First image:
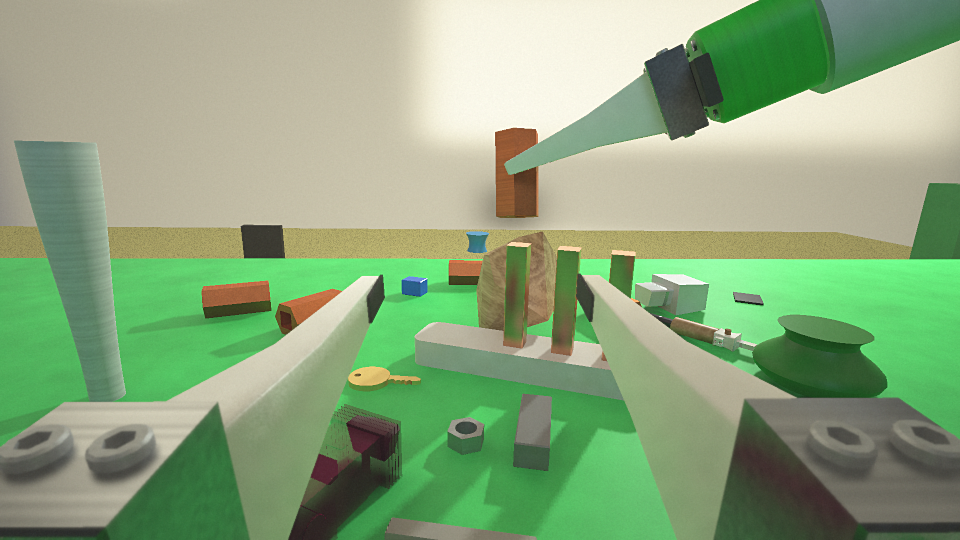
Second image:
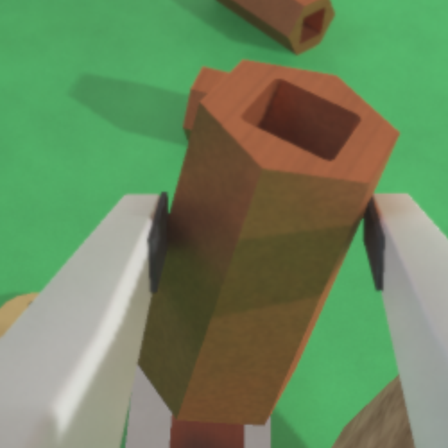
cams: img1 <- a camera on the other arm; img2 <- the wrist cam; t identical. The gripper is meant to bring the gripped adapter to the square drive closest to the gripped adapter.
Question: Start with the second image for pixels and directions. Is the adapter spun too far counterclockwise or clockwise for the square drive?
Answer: Clockwise

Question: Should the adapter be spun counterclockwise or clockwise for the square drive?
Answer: Counterclockwise

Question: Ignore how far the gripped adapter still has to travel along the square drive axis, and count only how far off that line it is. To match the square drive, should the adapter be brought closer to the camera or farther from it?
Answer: Closer

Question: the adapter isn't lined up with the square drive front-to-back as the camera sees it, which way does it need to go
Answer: forward, toward the camera

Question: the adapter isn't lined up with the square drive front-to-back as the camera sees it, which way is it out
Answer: back, away from the camera

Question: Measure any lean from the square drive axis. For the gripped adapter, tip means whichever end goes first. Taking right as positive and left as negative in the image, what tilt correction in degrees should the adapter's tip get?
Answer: 9°

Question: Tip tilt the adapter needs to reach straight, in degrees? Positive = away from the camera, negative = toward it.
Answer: +6°

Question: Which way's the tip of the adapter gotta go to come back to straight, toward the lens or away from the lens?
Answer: Away

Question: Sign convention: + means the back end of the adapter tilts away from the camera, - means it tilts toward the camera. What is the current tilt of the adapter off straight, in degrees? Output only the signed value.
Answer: +6
